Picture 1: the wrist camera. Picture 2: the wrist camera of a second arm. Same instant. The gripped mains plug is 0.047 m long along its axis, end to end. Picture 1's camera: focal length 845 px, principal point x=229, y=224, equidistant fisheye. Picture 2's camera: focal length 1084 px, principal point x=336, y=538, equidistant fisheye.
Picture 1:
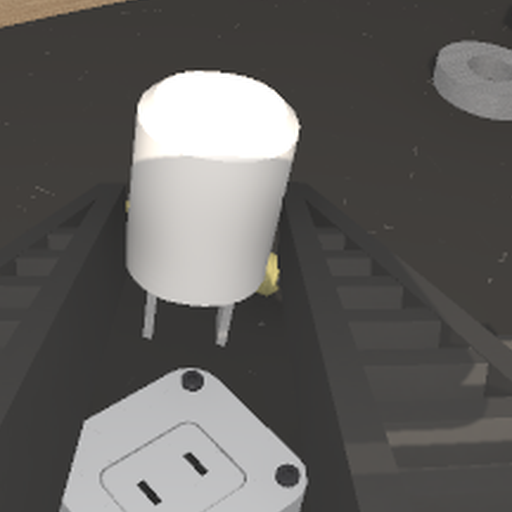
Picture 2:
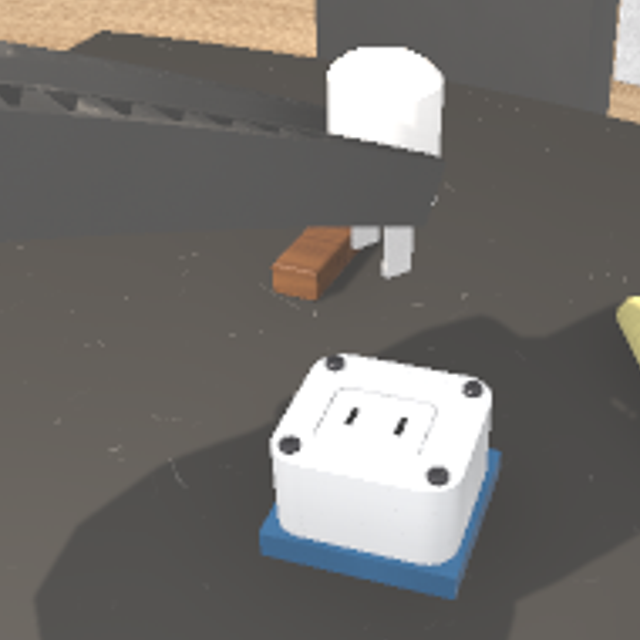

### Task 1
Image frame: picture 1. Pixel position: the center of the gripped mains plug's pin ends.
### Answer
x=184, y=329

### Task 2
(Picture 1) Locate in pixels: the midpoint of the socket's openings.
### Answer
x=172, y=478

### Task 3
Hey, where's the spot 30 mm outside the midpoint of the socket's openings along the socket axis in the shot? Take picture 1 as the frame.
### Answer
x=175, y=395

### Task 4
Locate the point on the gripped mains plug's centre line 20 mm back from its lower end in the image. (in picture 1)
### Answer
x=197, y=246

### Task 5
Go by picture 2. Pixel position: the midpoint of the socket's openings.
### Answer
x=376, y=421

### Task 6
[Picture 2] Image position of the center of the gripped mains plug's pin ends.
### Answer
x=380, y=258

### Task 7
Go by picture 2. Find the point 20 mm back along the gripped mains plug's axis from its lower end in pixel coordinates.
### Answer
x=383, y=182

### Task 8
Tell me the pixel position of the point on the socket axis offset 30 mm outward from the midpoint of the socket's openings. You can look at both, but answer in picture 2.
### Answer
x=374, y=323

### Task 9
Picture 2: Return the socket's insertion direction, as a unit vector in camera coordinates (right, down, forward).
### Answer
[0.04, 0.68, 0.73]

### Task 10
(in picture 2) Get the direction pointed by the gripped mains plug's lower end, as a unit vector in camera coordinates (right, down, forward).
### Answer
[0.00, 0.63, 0.78]

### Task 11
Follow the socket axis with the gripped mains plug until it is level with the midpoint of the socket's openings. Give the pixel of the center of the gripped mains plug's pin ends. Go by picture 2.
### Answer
x=382, y=422

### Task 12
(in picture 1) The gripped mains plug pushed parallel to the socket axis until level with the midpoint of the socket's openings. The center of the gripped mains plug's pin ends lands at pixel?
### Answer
x=179, y=474

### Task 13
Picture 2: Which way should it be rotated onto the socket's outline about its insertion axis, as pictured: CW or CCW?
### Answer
CCW

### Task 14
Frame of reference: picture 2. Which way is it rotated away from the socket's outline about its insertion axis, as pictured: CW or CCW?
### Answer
CW

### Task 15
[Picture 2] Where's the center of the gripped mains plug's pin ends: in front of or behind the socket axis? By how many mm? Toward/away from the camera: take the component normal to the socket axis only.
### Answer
In front, 0.5 mm

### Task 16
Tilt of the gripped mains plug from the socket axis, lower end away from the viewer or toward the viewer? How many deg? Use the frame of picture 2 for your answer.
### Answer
Away, 4°

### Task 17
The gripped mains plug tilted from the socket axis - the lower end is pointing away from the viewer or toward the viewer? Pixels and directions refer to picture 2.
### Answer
Away

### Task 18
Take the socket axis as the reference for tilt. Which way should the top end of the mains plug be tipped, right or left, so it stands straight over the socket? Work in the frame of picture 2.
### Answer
It should be tipped left.

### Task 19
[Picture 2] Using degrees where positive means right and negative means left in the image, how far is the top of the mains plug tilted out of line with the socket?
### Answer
2°

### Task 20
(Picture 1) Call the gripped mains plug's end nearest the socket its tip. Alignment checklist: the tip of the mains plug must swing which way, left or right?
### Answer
right
